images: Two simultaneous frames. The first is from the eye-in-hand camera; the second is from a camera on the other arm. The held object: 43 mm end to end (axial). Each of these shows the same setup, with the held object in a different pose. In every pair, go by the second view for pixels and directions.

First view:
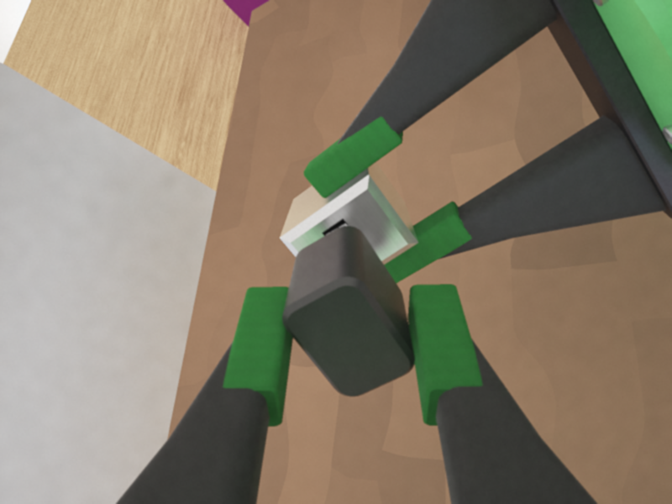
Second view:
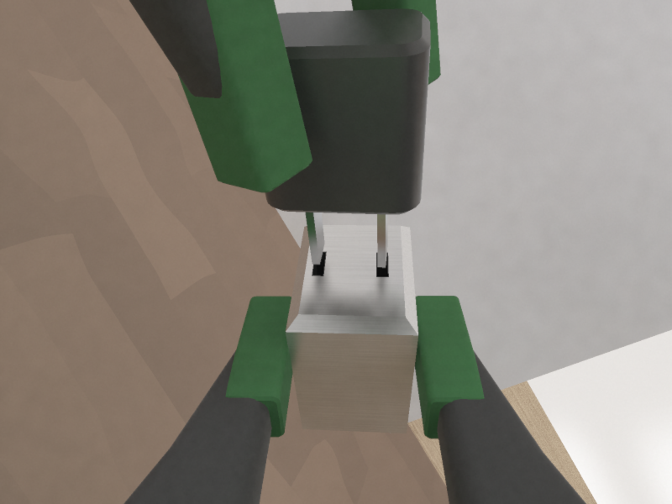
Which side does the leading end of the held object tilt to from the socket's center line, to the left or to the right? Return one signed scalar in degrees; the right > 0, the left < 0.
2

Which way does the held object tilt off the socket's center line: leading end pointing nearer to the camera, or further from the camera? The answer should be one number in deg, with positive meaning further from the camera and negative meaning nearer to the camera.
-1

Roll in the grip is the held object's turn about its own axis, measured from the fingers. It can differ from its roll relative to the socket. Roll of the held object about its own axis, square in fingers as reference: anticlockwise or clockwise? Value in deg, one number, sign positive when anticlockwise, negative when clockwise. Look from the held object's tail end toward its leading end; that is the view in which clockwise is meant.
31

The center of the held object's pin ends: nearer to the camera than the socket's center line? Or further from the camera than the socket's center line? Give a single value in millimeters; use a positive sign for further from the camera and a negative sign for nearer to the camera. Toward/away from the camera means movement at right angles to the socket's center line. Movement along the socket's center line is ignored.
-0.4

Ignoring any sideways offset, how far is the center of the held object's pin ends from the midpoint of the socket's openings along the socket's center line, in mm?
2.4 mm

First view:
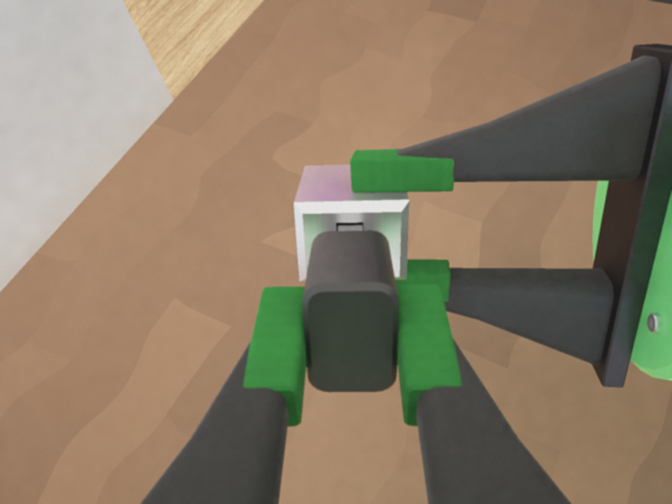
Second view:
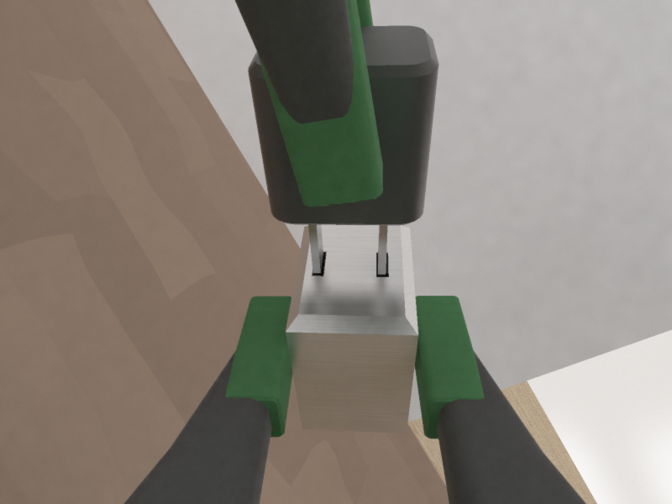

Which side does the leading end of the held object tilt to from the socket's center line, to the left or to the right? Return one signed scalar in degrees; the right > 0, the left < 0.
0

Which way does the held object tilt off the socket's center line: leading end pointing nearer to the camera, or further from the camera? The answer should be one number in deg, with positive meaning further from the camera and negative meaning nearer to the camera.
0

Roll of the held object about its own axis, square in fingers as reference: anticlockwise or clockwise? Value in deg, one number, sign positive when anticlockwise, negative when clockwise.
0

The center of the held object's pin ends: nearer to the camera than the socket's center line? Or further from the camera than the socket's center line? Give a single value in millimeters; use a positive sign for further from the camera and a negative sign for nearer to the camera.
-0.1

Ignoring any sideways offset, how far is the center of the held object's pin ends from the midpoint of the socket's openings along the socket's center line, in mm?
0.1 mm

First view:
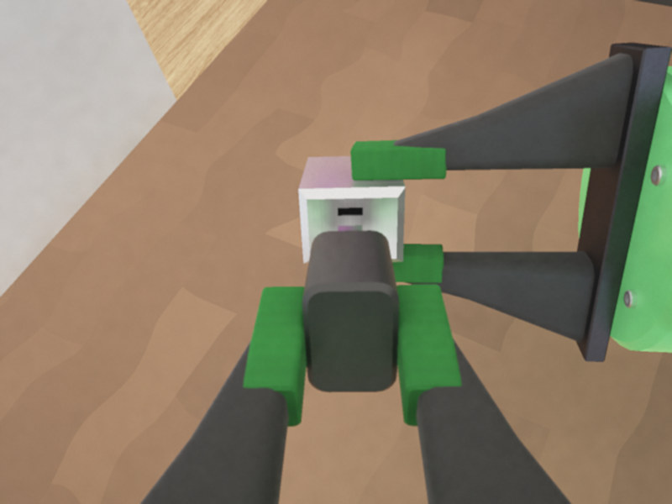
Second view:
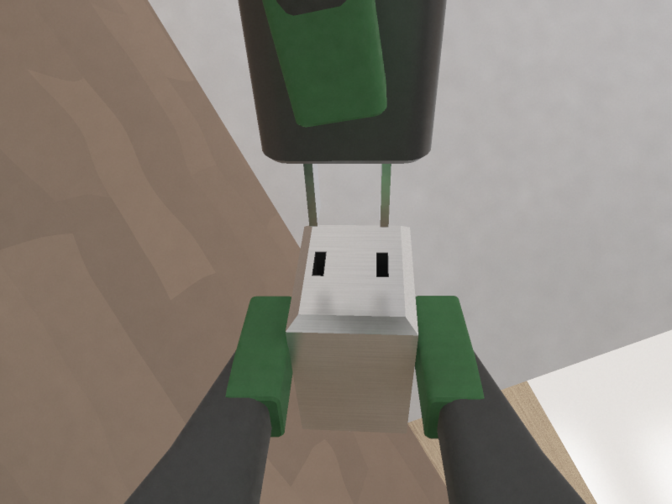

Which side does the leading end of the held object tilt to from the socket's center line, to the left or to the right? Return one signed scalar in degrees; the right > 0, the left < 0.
0

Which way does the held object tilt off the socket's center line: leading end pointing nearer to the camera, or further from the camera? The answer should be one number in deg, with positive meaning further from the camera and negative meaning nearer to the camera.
0

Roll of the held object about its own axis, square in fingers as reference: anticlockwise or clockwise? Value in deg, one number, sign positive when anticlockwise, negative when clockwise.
0

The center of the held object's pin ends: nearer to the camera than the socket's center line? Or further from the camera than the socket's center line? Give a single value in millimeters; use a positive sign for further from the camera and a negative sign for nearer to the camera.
0.0

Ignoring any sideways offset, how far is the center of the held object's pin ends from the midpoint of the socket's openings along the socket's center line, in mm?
11.8 mm

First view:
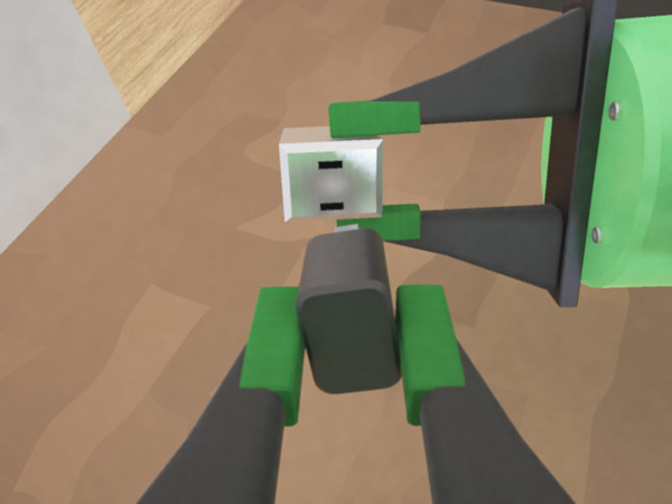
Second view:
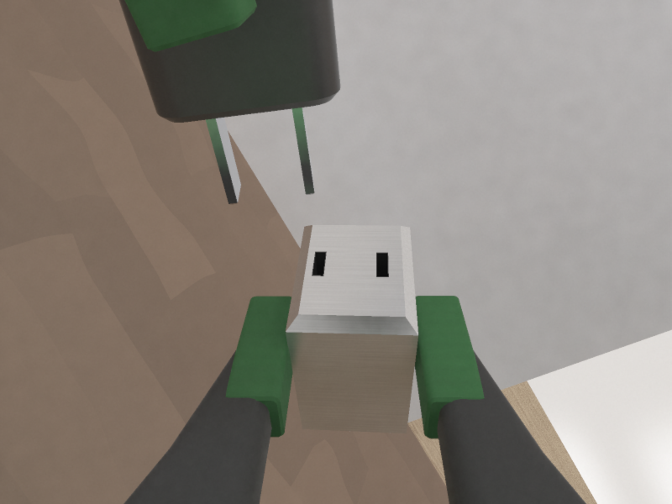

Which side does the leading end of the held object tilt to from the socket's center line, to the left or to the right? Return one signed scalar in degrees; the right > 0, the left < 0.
3

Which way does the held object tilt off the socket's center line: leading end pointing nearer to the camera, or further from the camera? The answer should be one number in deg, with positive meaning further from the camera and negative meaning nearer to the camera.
-6

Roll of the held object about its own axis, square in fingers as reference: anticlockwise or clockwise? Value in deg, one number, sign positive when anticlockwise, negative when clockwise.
8

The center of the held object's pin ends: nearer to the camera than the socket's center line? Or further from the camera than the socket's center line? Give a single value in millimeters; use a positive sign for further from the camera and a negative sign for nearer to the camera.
-1.7

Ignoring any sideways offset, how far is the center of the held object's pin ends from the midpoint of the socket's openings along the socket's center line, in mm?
20.1 mm

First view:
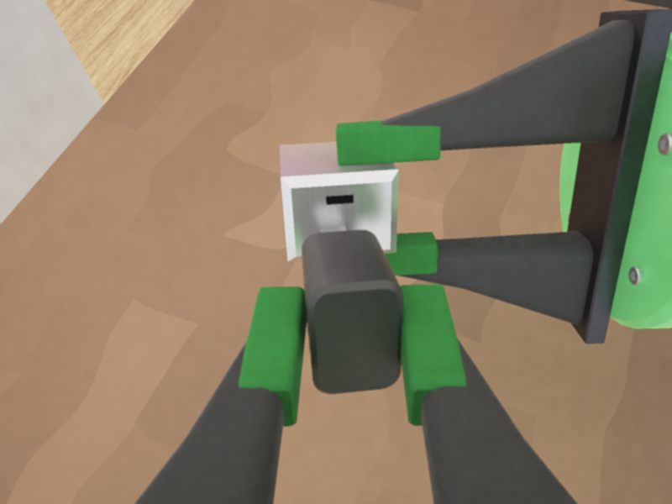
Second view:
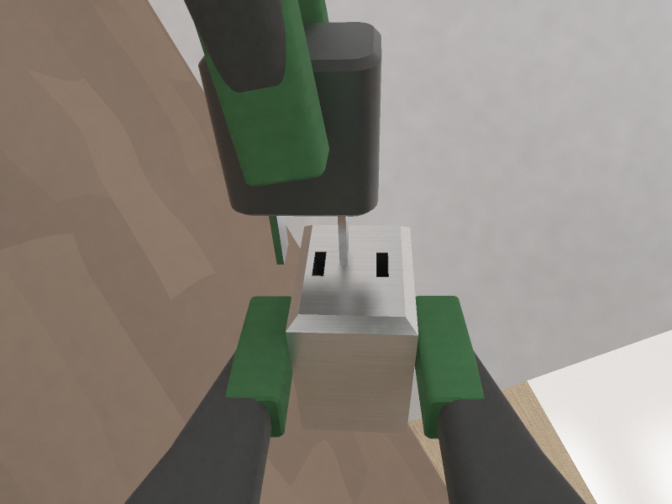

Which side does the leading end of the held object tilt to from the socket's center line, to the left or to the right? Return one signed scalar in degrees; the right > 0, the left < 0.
0

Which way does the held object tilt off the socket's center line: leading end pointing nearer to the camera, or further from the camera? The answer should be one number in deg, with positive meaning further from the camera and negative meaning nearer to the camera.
0

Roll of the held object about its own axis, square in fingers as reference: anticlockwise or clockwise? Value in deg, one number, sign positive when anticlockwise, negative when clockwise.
0

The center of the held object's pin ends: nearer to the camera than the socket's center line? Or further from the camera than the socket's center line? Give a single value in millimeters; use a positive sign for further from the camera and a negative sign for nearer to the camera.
3.0

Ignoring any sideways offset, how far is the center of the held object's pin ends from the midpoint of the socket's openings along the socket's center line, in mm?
0.1 mm

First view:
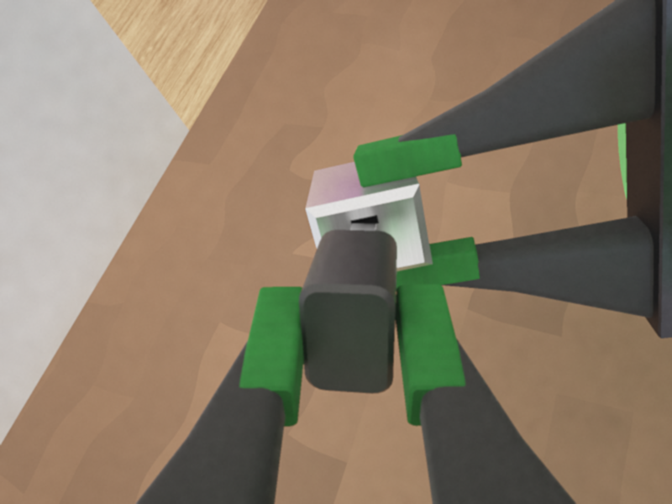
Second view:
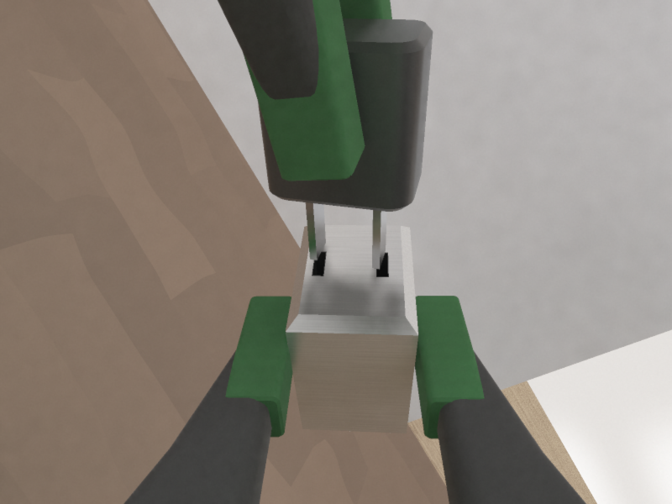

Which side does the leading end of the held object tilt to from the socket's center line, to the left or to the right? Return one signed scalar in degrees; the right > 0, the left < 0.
0

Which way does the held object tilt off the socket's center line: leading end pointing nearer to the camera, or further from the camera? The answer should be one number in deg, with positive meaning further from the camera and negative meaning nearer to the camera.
-6

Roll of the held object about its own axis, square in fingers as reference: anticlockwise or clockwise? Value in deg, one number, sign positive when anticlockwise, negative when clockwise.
0

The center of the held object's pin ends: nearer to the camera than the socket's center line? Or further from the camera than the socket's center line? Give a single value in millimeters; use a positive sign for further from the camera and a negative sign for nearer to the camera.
1.7

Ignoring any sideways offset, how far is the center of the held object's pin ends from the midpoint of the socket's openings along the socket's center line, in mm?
0.6 mm
